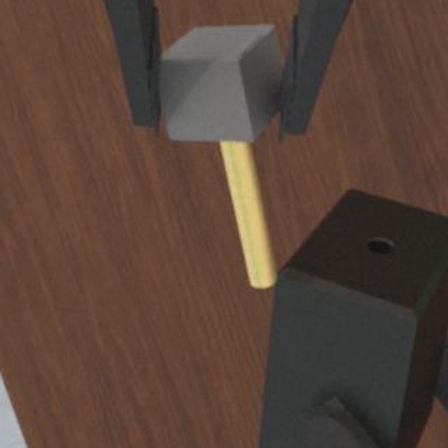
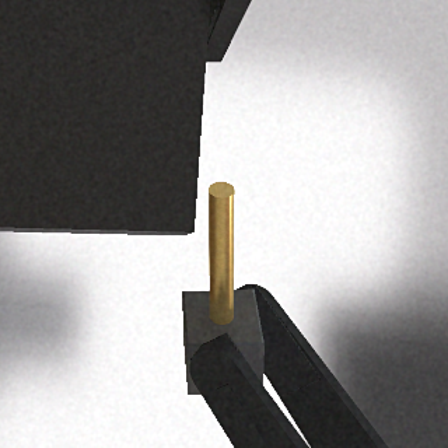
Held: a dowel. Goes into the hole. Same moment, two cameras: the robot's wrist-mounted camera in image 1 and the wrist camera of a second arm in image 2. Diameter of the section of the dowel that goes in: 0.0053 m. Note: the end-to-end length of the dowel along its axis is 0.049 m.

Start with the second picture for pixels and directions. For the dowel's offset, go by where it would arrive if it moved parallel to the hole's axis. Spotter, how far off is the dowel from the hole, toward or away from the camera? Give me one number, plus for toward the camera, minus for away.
-17.2 mm

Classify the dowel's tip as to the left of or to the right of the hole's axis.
Right

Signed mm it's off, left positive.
-27.7 mm

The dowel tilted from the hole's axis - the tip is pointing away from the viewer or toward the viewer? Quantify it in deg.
14° toward

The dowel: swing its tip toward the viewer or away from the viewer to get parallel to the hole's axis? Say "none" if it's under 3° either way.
Away
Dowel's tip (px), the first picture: [263, 279]
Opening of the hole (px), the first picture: [380, 245]
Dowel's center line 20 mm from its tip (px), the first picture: [245, 189]
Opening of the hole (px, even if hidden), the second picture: [75, 201]
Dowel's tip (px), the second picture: [221, 189]
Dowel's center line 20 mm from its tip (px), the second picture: [221, 266]
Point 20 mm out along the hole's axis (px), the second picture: [72, 299]
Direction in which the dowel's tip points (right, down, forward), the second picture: [-0.06, -0.89, -0.45]
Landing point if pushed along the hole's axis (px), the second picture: [222, 175]
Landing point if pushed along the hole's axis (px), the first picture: [262, 293]
